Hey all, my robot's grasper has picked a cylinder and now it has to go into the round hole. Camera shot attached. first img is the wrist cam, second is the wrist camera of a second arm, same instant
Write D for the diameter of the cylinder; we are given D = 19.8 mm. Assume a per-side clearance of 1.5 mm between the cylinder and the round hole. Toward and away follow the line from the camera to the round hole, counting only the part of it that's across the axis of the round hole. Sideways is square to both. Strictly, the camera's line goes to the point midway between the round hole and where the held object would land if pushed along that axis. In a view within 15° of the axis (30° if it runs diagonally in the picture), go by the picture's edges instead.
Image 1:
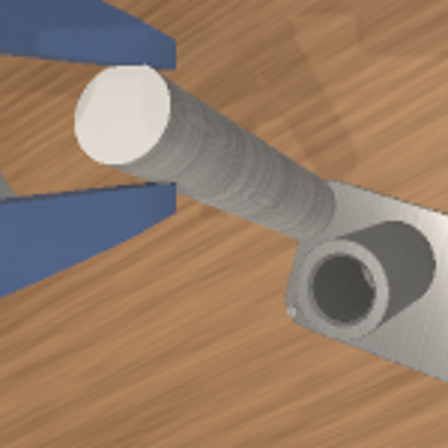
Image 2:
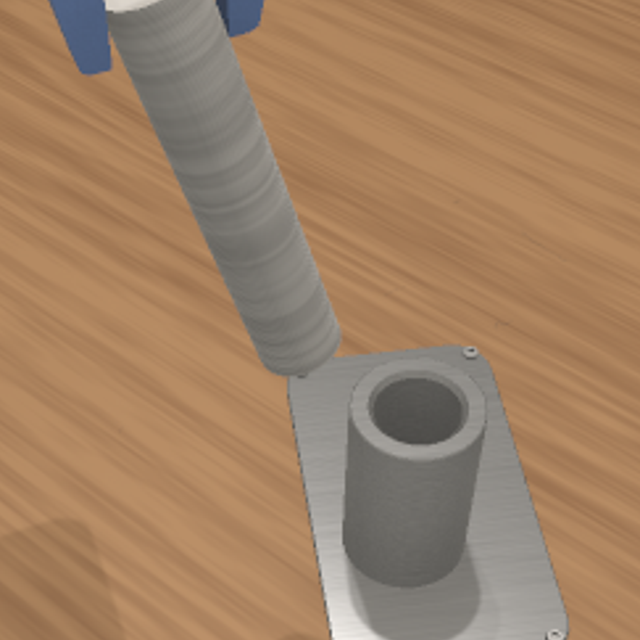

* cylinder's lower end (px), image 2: (299, 343)
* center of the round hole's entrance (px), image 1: (340, 289)
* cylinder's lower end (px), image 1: (304, 206)
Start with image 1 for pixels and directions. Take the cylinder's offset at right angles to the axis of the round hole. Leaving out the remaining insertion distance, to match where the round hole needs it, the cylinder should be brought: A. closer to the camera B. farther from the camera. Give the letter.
B
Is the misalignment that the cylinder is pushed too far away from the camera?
No
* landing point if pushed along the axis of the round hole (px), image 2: (299, 437)
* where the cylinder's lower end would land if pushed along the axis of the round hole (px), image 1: (347, 197)
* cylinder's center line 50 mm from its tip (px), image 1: (235, 171)
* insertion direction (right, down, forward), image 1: [0.33, 0.00, 0.94]
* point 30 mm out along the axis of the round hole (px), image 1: (303, 308)
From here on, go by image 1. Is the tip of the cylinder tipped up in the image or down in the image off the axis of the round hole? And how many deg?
down, 13°
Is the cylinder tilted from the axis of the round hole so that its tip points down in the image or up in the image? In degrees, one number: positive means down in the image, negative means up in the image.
13
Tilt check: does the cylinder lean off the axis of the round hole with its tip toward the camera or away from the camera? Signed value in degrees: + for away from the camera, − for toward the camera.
10
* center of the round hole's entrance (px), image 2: (418, 406)
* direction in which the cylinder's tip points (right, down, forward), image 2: [0.34, 0.55, 0.76]
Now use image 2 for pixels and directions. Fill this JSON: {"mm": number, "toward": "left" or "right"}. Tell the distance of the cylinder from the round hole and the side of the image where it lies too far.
{"mm": 29.5, "toward": "left"}
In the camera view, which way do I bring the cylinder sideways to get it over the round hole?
To the right
